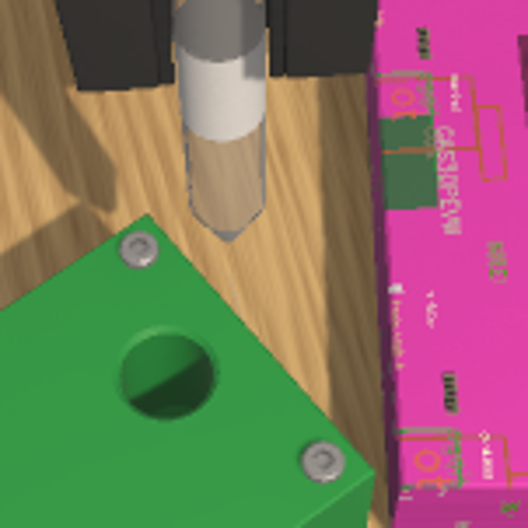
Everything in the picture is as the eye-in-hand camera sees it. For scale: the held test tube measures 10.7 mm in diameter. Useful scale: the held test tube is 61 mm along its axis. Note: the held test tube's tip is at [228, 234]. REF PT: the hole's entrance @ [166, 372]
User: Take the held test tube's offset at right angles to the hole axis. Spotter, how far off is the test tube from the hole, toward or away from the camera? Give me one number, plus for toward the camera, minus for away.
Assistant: -11.2 mm

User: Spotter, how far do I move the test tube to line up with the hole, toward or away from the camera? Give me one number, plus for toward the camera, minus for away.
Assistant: +11.2 mm

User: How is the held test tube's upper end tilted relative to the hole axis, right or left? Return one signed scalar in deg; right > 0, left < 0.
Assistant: 0.2

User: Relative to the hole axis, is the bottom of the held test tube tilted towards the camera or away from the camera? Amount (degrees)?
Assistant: 0.0 deg
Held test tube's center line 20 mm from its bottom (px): [225, 154]
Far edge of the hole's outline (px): [162, 330]
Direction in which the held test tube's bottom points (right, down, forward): [0.09, 0.41, 0.91]
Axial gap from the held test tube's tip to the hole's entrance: 19.7 mm
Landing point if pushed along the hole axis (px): [232, 301]
